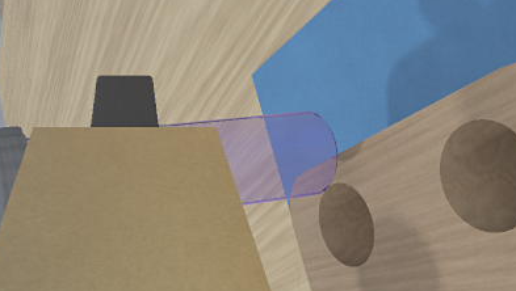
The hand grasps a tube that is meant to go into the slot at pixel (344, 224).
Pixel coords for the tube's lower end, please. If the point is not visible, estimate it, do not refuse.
[313, 152]

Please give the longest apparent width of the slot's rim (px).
86

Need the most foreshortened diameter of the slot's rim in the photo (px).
52

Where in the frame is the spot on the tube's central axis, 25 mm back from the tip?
[209, 165]

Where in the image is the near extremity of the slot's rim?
[373, 222]

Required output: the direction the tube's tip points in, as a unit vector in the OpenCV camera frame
[0.94, -0.11, 0.33]

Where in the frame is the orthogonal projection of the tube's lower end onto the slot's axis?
[319, 229]

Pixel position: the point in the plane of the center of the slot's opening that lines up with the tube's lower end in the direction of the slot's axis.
[339, 148]

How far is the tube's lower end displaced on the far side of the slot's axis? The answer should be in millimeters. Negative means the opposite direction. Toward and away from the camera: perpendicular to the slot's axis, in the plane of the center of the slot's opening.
-3.3

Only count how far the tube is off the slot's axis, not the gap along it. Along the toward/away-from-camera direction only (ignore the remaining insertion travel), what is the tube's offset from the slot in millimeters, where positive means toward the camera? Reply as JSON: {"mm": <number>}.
{"mm": 3.3}

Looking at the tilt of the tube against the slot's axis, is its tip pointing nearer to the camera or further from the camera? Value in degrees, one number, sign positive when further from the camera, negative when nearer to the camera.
1

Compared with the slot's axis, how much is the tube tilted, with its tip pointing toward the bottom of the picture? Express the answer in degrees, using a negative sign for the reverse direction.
1

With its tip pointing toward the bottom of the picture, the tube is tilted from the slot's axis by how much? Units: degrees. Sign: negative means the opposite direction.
1
